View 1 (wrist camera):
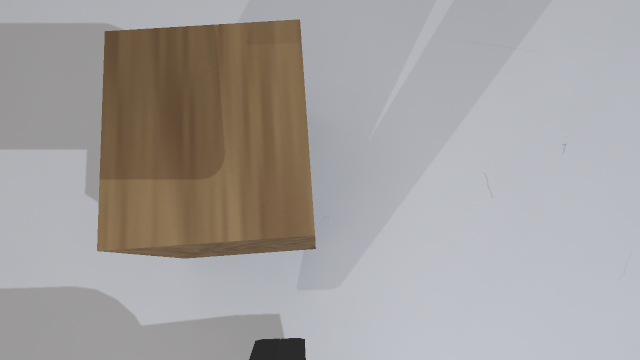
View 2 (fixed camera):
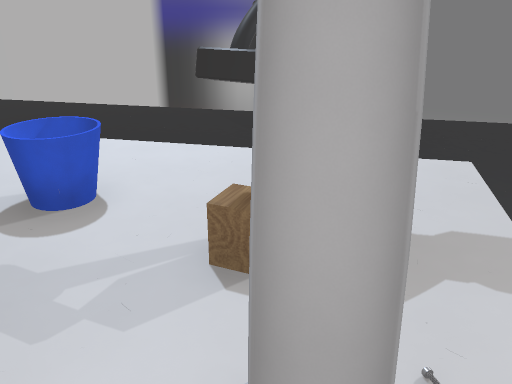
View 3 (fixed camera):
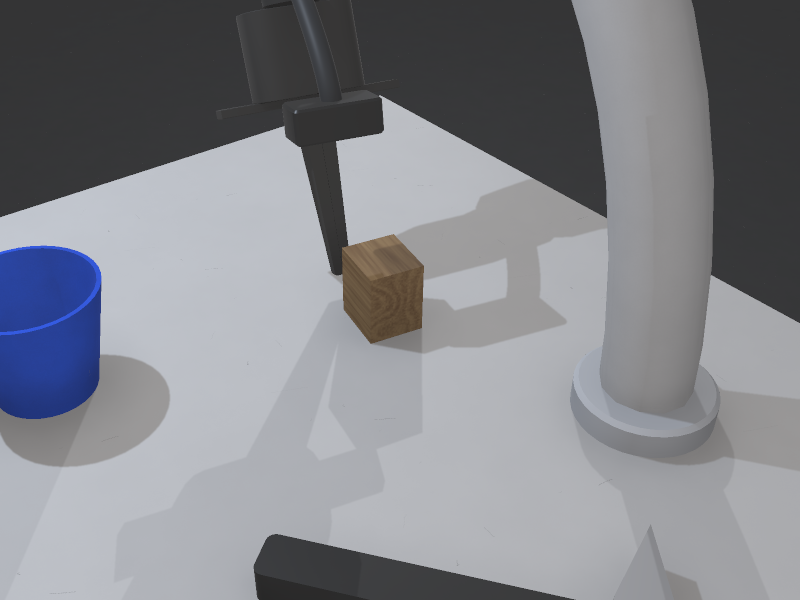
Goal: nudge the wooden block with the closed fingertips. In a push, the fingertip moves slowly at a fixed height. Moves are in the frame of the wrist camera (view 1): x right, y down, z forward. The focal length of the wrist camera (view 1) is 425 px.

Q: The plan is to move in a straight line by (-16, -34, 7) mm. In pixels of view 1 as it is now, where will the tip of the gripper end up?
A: (226, 215)

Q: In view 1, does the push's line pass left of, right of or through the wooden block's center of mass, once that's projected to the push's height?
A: Left of it

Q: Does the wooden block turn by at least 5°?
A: Yes.
